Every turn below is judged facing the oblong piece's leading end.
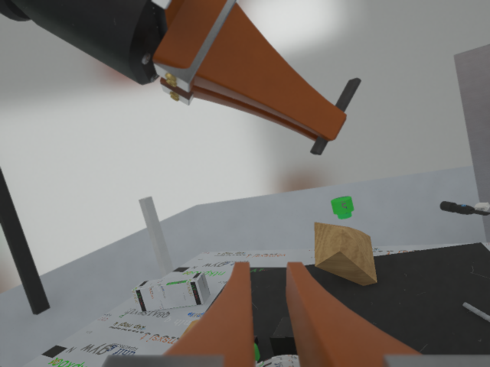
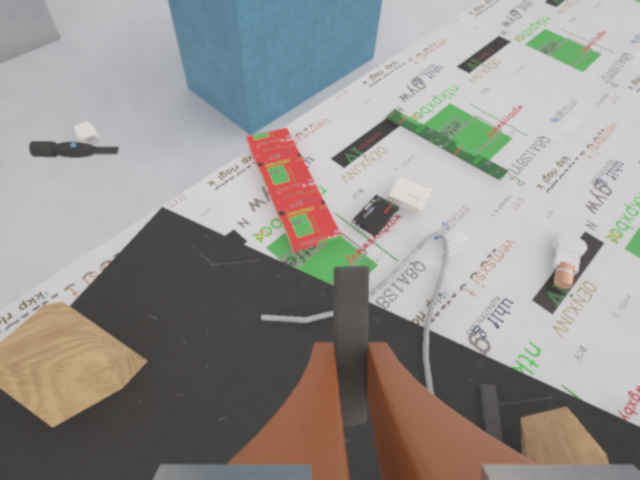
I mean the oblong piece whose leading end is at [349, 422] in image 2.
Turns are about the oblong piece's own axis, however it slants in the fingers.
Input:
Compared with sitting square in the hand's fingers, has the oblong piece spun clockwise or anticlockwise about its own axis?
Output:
clockwise

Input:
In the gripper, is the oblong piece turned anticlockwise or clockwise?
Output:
clockwise
